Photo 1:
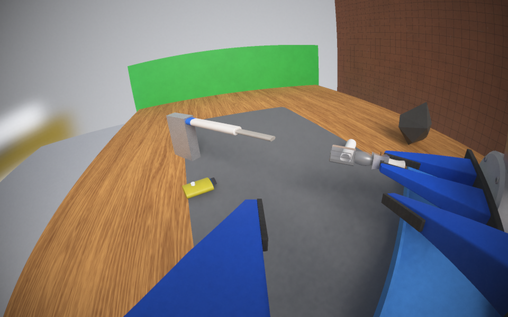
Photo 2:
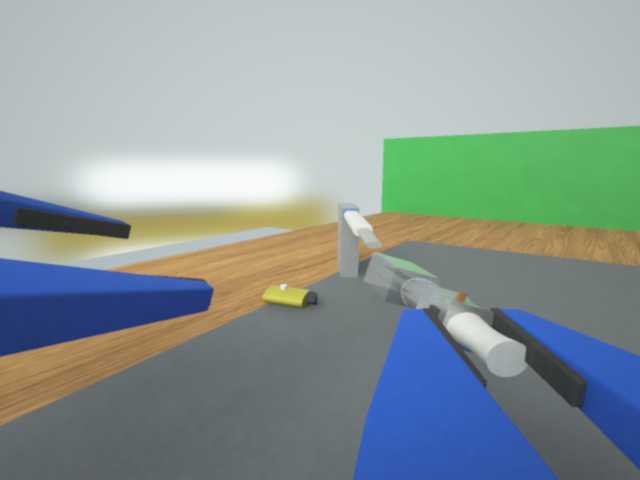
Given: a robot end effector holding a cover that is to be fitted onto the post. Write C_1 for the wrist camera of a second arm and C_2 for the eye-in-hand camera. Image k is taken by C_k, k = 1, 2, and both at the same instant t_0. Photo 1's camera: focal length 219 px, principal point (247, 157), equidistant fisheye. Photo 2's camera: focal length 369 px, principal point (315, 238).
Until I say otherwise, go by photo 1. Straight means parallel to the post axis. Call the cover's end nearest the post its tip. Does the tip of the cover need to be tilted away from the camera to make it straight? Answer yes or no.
yes
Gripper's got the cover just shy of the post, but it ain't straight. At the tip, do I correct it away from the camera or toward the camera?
Away
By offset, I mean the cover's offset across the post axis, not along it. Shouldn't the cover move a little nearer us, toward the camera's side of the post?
No
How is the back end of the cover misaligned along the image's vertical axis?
Tilted up
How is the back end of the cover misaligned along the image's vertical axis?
Tilted up
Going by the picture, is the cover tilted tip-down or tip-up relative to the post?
tip-down
